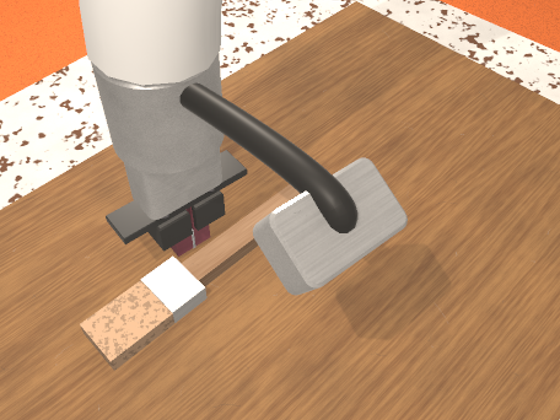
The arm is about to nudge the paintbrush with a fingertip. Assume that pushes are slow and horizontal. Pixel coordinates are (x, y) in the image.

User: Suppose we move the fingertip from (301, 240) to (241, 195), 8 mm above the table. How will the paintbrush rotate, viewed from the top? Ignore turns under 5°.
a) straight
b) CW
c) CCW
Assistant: c
